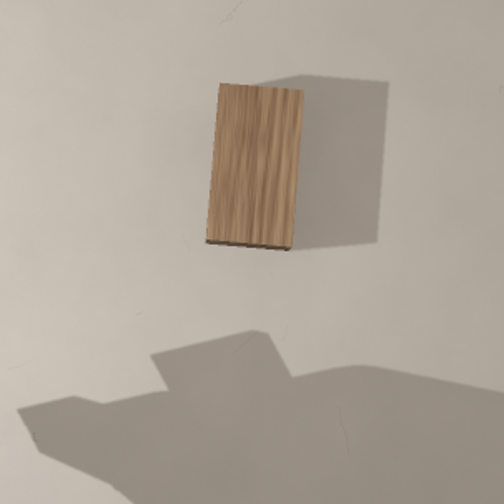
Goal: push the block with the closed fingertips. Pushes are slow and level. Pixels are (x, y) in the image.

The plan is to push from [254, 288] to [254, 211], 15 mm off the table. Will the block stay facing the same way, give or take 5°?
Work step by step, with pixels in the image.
In the image, it goes mostly up.
The center of mass is at [254, 167].
The push's line passes through the center of mass.
Pushing up, through the center of mass, slides it with almost no turn.
Answer: Yes.
